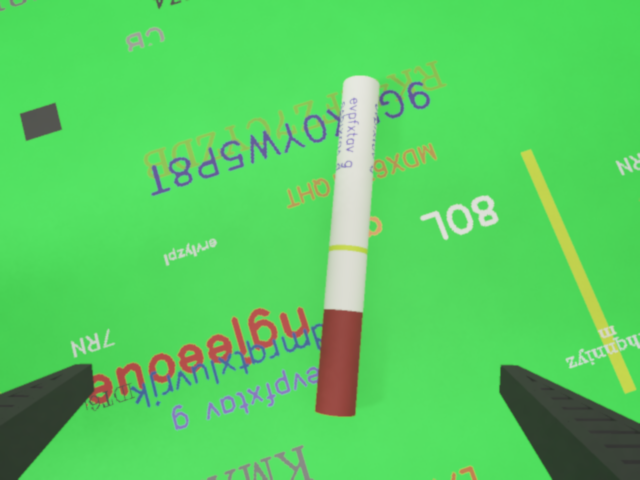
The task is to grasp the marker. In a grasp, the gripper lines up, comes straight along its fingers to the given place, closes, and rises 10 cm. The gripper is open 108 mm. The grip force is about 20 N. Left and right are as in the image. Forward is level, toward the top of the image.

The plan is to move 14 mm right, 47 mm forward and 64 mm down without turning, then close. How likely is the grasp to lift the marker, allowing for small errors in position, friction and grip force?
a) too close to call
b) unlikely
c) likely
a

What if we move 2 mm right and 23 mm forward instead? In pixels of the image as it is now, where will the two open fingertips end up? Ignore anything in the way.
(108, 290) and (502, 289)

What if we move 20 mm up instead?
(51, 385) and (529, 387)

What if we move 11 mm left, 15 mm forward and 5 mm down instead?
(70, 321) and (451, 321)

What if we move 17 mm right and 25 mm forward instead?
(161, 285) and (556, 285)

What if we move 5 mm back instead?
(91, 395) and (500, 396)
